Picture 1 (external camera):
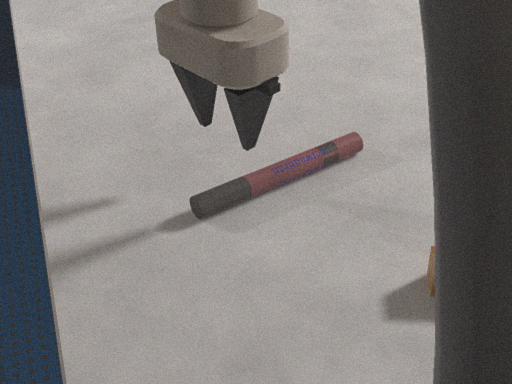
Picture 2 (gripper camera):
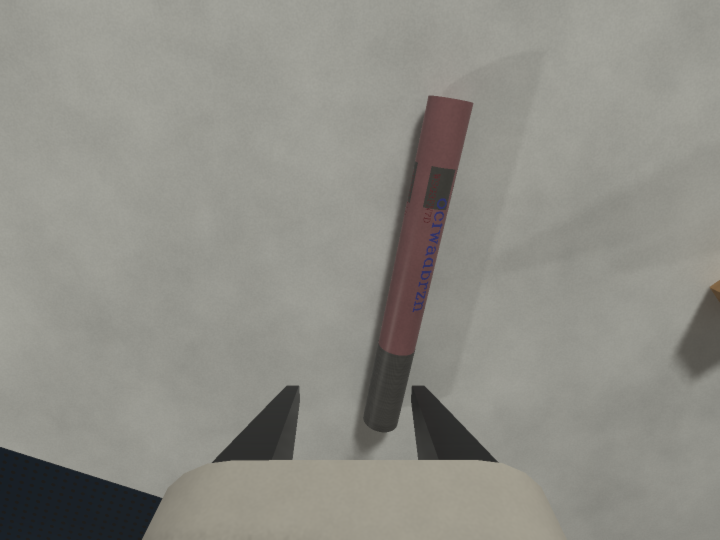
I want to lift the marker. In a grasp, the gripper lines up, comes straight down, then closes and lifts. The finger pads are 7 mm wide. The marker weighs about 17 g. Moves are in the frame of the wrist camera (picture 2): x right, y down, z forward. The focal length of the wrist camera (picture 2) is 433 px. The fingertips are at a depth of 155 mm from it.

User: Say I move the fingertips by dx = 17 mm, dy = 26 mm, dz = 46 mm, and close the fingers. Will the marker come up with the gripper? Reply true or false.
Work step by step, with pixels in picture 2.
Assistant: Open fingertips: (349, 421) and (435, 421)
Their height above the table: 8 mm
Way in: clear.
The fingers overlap it by 8 mm from their tips.
Width at the pads: 16 mm
Once gripped, the pads press on it head-on.
Weight: about 17 g
Center of mass: (410, 282), 69 mm horizontally from the middle of where it's gripped
The pads can hold that.
Answer: true
